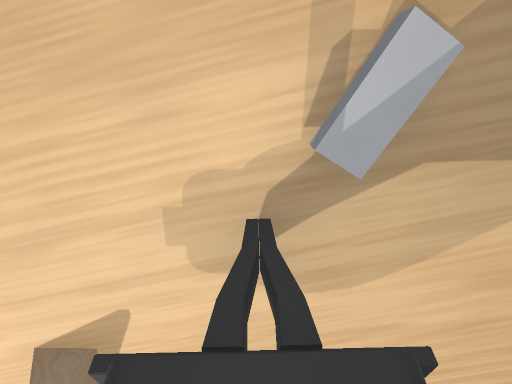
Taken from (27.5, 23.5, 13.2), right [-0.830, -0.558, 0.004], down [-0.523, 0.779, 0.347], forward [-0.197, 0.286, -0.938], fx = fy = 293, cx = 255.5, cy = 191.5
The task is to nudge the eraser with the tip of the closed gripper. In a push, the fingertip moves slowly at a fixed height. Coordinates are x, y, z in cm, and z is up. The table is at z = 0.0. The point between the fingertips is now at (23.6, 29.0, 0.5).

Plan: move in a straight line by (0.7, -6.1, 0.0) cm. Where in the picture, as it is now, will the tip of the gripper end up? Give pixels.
(325, 116)

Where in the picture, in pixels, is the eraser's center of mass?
(378, 100)

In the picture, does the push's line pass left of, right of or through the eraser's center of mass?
Left of it

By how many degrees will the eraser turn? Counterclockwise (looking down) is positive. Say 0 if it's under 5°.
-19

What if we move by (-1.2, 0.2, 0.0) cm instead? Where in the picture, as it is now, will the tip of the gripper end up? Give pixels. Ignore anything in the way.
(277, 246)
